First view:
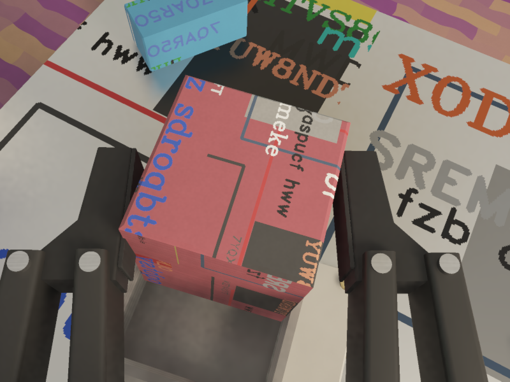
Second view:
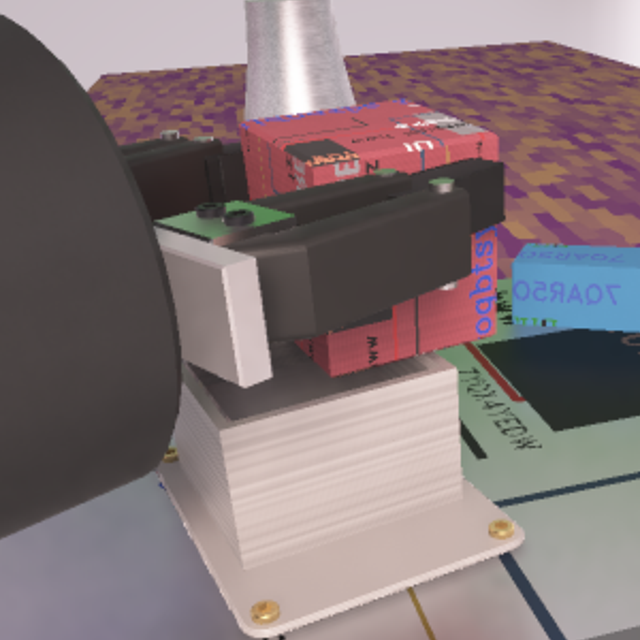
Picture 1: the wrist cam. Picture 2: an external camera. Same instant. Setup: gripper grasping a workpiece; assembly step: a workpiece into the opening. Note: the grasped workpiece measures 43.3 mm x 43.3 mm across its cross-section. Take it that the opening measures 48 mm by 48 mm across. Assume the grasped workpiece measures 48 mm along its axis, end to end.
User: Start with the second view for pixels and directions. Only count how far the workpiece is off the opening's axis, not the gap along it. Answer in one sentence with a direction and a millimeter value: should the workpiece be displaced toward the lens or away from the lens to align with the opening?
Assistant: It should be displaced 6.0 mm toward the lens.
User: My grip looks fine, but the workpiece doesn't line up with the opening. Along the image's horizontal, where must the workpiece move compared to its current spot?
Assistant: To the left of it.
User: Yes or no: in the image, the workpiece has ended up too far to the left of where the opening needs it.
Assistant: No
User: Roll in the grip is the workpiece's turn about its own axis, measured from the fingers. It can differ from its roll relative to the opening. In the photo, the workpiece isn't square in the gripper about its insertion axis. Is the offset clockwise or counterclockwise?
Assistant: Clockwise
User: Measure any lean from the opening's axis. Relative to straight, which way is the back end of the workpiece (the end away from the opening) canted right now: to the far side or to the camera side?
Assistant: Camera side
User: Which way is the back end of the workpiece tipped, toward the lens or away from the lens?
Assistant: Toward the lens
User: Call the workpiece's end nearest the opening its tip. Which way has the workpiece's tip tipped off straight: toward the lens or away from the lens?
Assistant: Away from the lens, by 3°.
